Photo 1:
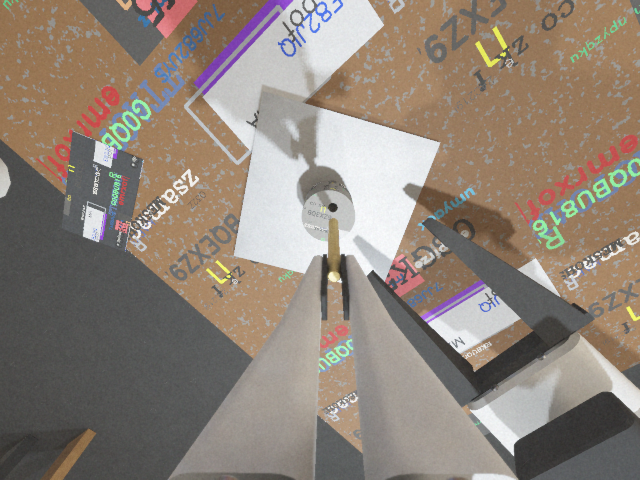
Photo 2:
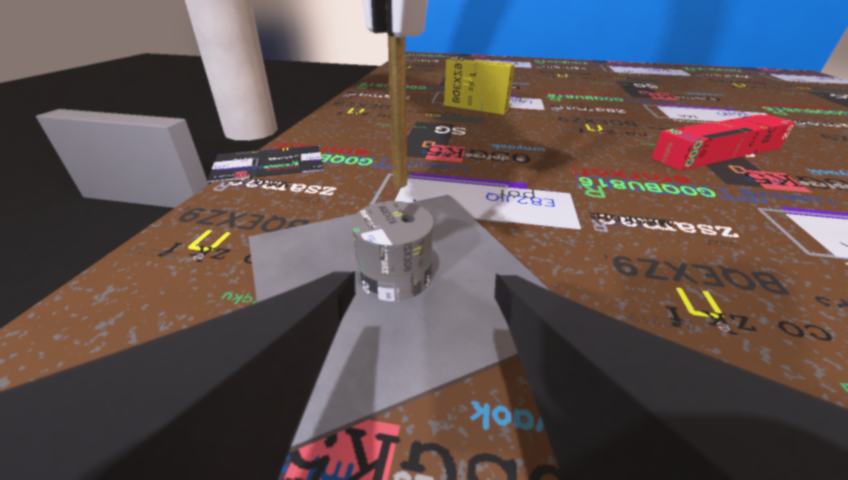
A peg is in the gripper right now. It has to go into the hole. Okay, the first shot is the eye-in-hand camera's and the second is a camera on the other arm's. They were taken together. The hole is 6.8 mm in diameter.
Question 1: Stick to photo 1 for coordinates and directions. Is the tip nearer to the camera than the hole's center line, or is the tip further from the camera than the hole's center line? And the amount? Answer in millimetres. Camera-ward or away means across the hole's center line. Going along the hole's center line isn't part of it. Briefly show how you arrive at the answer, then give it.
Photo 1: tip at x=333, y=222, hole at x=332, y=207
Photo 2: tip at x=400, y=185, hole at x=408, y=218
Let g be the gap along the axis, d the offset away from photo 1's camera, and s the offset to the right in photo 1
s ≈ 0.0 mm
In photo 1 it looks 9.4 mm out along the axis: 0.29 g + 0.96 d = 9.4
In photo 2 it looks 14.5 mm out along the axis: 0.85 g - 0.34 d - 0.41 s = 14.5
Solving: g = 18.7 mm, d = 4.1 mm
Answer: Further, 4.1 mm
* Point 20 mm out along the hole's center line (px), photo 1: x=333, y=216
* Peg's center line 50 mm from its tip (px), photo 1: x=333, y=255
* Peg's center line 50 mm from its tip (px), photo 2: x=396, y=59
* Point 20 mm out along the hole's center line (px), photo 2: x=407, y=180
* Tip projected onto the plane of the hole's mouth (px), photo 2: x=401, y=221
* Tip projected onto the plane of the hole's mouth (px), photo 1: x=333, y=213
